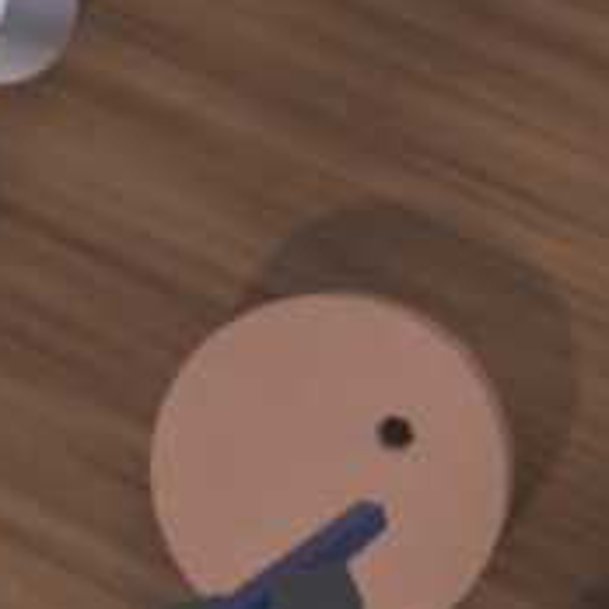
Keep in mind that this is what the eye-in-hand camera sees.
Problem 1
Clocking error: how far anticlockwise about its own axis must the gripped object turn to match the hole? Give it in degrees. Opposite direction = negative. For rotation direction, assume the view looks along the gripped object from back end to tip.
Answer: 2

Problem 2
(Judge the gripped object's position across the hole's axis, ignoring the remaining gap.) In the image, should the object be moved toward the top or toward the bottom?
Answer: Top

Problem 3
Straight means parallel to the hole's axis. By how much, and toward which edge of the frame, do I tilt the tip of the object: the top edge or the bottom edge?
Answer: 2° toward the bottom edge

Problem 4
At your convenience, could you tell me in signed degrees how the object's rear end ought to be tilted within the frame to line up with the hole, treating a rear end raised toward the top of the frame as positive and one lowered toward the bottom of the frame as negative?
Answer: +2°

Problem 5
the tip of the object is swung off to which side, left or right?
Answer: right

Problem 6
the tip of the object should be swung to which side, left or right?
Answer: left

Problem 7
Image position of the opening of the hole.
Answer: [394, 434]

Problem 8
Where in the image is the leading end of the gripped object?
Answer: [368, 519]

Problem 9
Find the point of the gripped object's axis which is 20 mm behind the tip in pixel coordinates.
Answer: [313, 561]

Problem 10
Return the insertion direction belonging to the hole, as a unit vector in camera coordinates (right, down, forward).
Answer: [0.29, -0.07, 0.96]

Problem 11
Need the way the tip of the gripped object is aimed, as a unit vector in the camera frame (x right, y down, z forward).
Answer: [0.36, -0.10, 0.93]

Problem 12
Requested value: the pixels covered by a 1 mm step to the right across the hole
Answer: 8.4

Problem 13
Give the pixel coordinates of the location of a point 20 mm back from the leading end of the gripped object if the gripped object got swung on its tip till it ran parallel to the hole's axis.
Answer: [331, 555]

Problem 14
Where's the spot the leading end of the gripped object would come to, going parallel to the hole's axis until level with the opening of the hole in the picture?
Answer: [424, 465]

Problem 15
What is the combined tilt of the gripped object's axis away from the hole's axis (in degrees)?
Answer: 5
